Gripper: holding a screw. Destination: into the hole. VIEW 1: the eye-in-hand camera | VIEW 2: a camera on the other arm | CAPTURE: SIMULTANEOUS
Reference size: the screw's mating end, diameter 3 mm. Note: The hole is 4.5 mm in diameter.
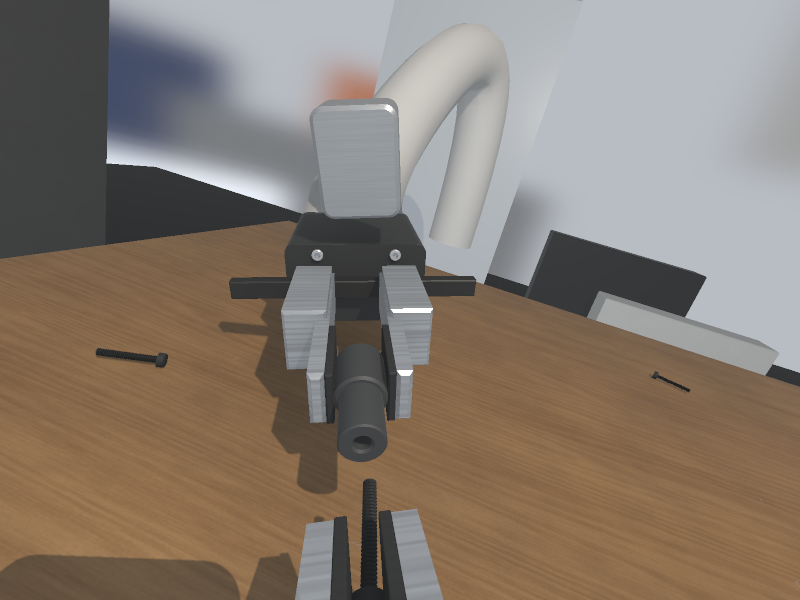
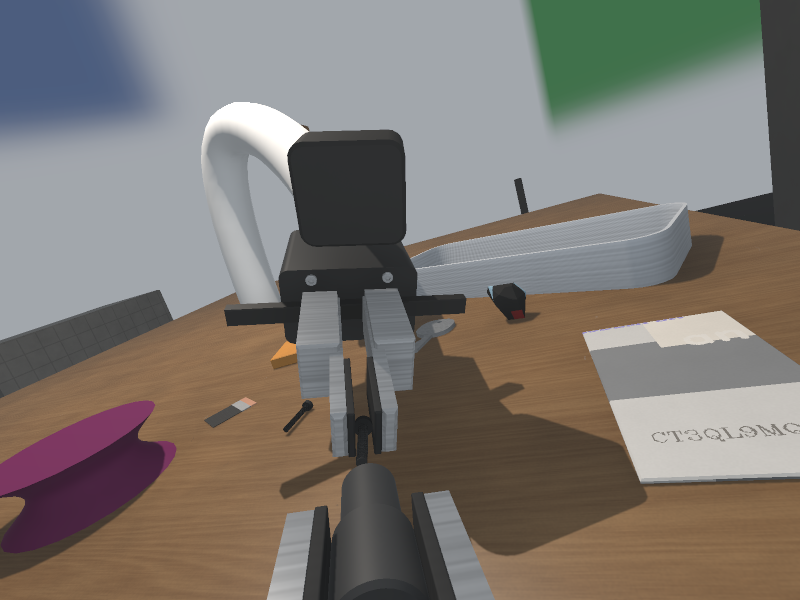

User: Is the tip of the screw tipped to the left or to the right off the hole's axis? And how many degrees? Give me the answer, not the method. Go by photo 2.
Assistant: left, 3°
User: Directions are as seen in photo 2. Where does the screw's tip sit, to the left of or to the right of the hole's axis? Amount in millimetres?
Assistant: left, 1 mm
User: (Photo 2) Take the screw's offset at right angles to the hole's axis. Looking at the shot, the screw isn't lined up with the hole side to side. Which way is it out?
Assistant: Left
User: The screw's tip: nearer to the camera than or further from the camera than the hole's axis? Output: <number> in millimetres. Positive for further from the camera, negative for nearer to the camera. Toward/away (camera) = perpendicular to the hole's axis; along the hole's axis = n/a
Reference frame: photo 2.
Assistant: 0
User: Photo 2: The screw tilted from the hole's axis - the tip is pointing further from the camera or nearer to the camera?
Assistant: nearer
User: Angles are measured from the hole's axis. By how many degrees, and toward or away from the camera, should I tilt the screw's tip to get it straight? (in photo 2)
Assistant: 2 degrees, away from the camera.
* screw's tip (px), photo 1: (369, 482)
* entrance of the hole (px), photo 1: (362, 444)
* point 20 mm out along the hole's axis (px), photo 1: (365, 524)
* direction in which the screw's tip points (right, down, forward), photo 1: [-0.06, -0.46, 0.89]
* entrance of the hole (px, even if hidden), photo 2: (368, 487)
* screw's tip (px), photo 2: (361, 463)
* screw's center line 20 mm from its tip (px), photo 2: (363, 429)
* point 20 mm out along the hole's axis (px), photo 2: (365, 444)
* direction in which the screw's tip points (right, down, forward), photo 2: [0.08, 0.09, -0.99]
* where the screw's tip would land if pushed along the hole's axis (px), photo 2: (363, 488)
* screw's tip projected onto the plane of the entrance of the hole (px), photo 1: (367, 444)
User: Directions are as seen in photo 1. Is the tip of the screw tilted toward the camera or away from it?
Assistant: toward
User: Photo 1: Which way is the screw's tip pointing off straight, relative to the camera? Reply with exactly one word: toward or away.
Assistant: toward
